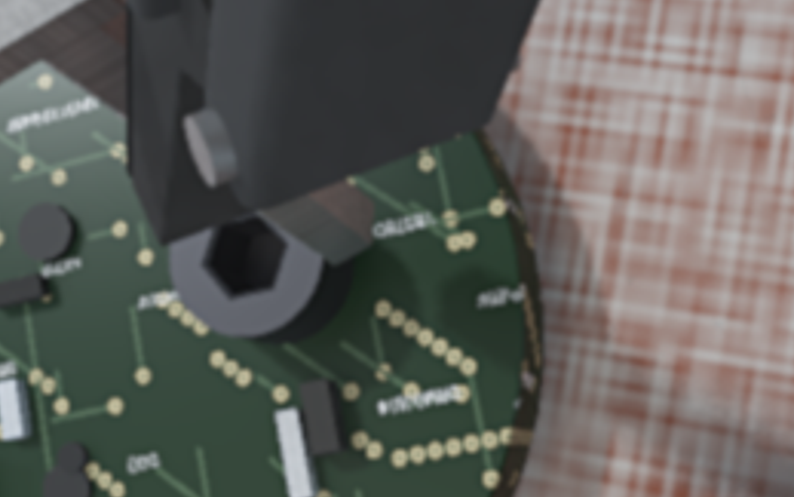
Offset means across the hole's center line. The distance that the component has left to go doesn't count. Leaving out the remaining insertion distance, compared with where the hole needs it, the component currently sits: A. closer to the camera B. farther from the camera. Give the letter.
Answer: A
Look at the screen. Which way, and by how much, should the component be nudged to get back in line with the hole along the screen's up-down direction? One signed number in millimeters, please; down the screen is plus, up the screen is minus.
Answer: +7 mm
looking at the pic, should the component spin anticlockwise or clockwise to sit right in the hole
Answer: clockwise
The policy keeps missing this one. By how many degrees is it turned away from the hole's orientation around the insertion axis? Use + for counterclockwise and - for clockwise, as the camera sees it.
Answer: 16°
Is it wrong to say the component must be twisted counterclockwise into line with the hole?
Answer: Yes
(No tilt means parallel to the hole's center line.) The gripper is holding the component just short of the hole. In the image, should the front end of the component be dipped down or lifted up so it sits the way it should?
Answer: up
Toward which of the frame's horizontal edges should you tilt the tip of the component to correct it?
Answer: Toward the top edge
